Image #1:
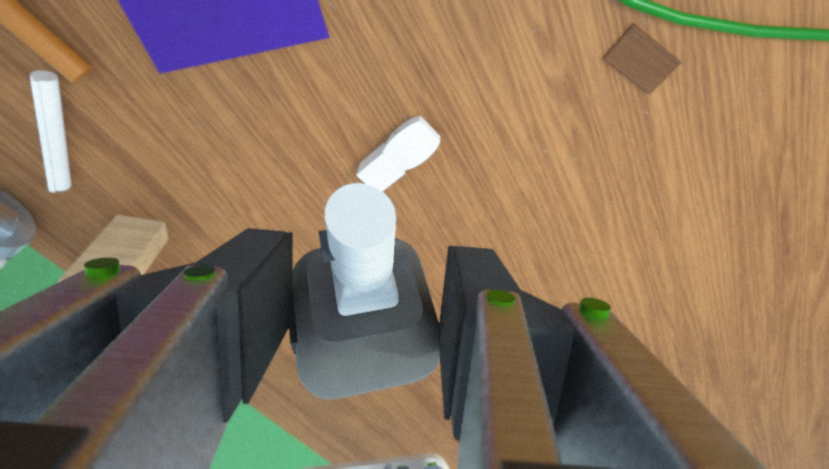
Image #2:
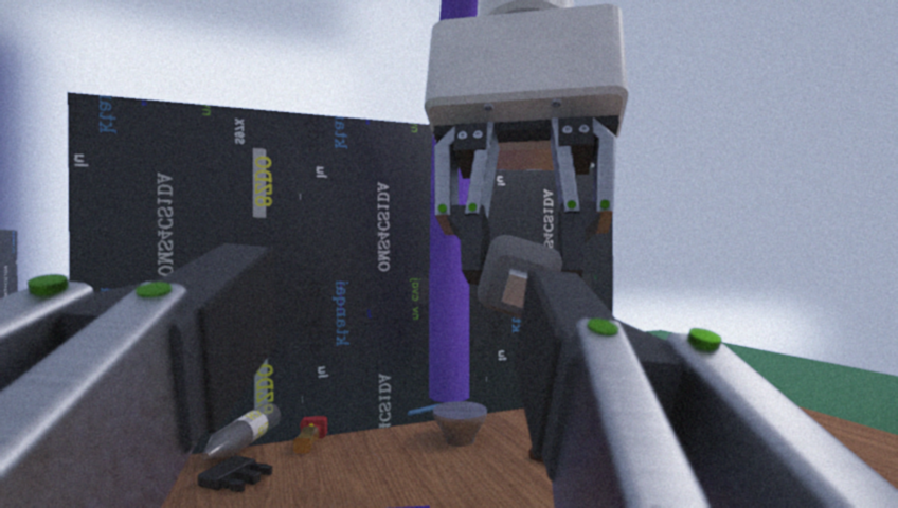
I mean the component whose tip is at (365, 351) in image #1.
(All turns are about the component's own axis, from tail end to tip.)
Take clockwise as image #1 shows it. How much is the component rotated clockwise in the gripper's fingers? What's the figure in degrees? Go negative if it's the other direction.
-17

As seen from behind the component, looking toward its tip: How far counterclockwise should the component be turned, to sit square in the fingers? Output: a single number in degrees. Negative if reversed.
-17
